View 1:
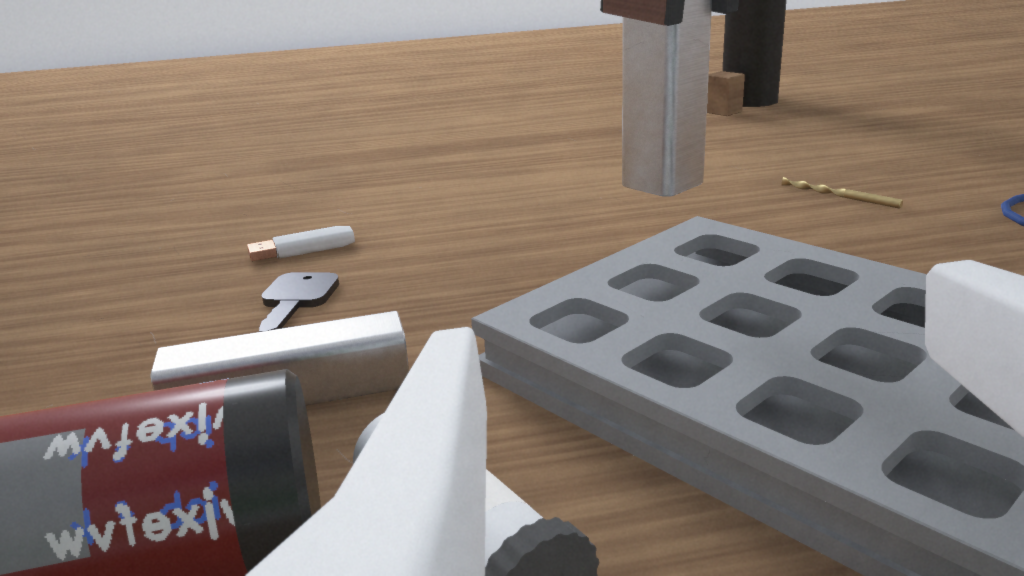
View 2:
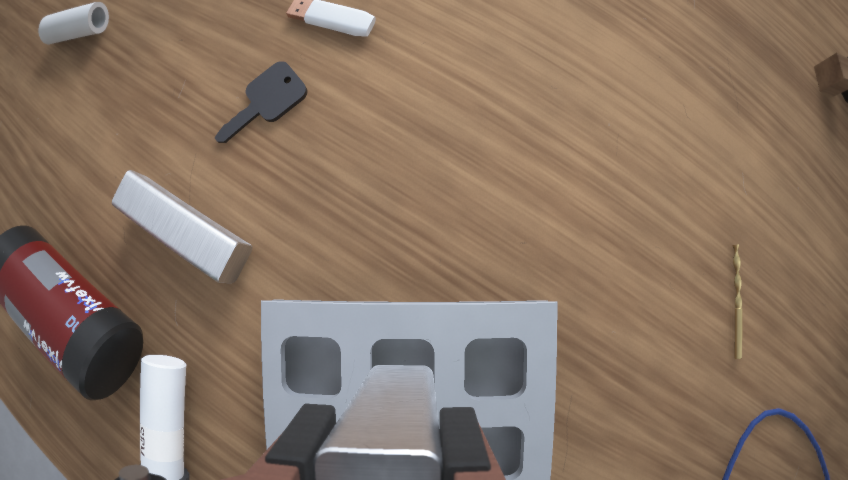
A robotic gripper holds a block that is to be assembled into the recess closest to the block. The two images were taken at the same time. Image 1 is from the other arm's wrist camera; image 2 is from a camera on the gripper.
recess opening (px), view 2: (402, 370)
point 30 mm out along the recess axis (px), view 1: (655, 200)
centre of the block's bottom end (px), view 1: (662, 184)

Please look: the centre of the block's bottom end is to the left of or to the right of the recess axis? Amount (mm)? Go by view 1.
2.3 mm right

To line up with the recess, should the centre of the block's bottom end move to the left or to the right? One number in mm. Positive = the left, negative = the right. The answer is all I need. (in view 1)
2.3
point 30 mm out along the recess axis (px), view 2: (398, 386)
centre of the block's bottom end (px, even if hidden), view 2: (401, 395)
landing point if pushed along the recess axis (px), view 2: (405, 374)
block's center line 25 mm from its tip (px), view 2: (396, 417)
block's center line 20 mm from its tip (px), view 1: (664, 124)
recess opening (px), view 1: (653, 281)
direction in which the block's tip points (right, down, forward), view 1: [0.05, 0.91, 0.42]
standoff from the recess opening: 35.7 mm
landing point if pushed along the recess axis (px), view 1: (660, 281)
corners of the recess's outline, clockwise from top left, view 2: (370, 338), (434, 339), (434, 401), (370, 400)
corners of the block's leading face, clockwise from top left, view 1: (619, 185), (657, 171), (705, 182), (668, 197)

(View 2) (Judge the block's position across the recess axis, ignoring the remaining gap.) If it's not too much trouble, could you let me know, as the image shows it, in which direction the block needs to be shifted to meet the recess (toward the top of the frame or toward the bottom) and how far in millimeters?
Toward the top of the frame, 1.8 mm
